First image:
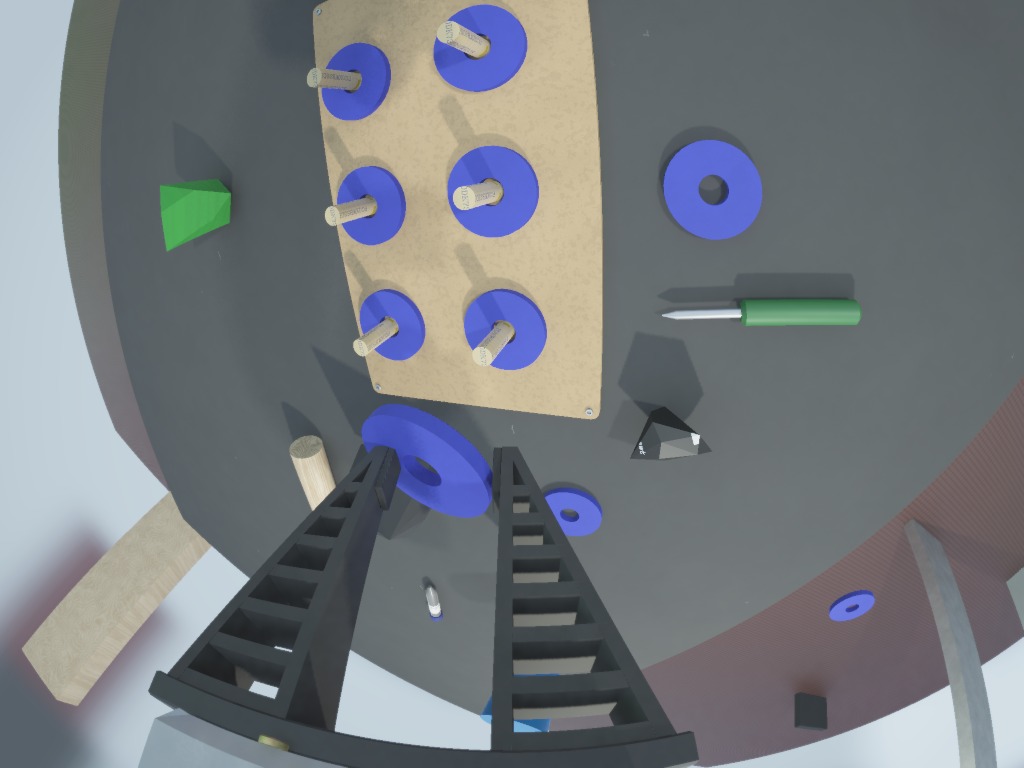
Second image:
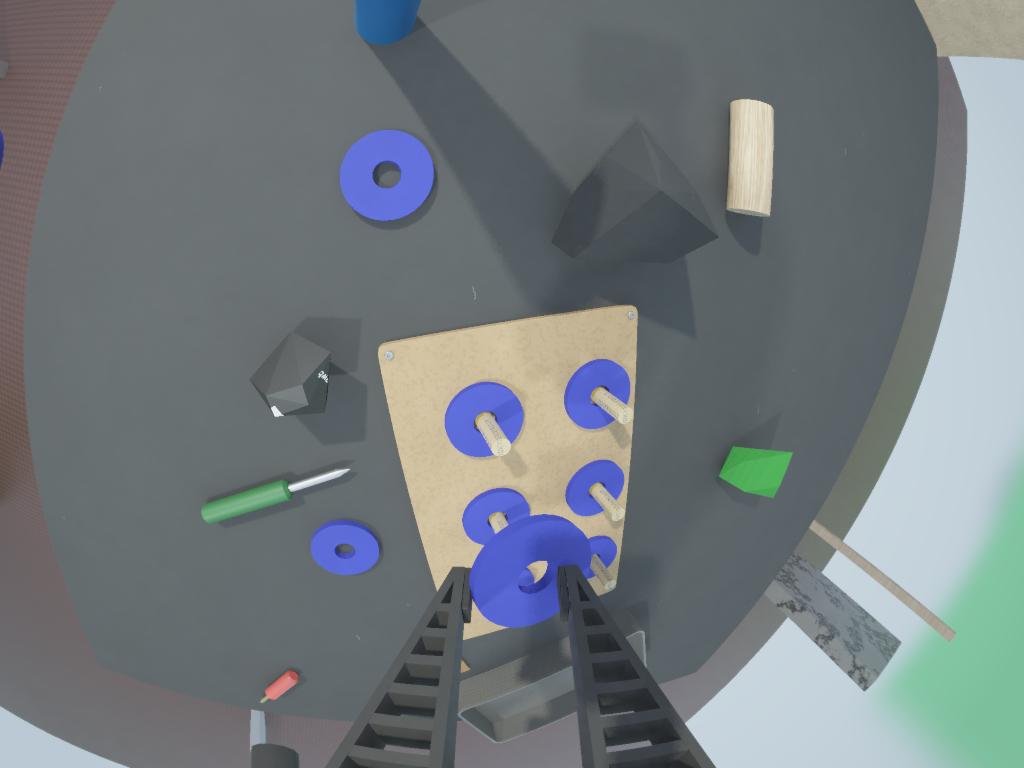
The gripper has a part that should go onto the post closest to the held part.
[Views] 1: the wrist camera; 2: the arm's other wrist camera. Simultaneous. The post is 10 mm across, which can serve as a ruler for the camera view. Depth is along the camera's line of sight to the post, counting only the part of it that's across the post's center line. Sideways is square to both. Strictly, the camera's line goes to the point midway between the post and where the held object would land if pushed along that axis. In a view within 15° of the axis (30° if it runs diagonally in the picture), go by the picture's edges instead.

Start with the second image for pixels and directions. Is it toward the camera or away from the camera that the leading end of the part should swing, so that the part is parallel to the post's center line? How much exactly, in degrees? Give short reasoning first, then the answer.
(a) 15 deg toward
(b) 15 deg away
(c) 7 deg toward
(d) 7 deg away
Leading end at x=529, y=570
10 mm back along its center line: x=543, y=585
If it were straight, that would be at x=540, y=590
The difference has a component of 2.1 px toward the camera
At about 1.73 px/mm, that's 2.1 / 1.73 = 1.2 mm
Its rear end leans asin(1.2 / 10) = 7° that way, so its leading end points away from the camera
Answer: c

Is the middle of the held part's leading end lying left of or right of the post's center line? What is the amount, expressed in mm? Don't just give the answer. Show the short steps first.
Leading end at x=529, y=570, post at x=501, y=447
Gap along the axis ≈ 76.0 mm
Pushed straight on, it lands at x=474, y=460
Its miss has a component of 29.9 px left
Scale that way ≈ 2.03 px/mm
Offset = 29.9 / 2.03 = 14.7 mm
Answer: left, 14.7 mm

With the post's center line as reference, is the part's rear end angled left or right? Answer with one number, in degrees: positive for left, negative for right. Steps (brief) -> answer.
Leading end at x=529, y=570
10 mm back along its center line: x=543, y=585
If it were straight, that would be at x=540, y=590
The difference has a component of 5.0 px right
At about 3.03 px/mm, that's 5.0 / 3.03 = 1.7 mm
Its rear end leans asin(1.7 / 10) = 10° that way, so its leading end points left
Answer: -10
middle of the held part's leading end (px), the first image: x=430, y=459
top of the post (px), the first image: x=482, y=356
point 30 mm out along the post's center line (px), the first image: x=454, y=389
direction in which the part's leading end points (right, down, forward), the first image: [0.41, -0.62, 0.67]
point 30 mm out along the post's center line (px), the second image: x=522, y=480
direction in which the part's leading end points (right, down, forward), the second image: [-0.41, -0.17, 0.90]
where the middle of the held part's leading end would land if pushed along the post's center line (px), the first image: x=510, y=350

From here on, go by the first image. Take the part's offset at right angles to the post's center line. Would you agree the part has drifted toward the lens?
Yes

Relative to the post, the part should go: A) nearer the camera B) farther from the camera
B
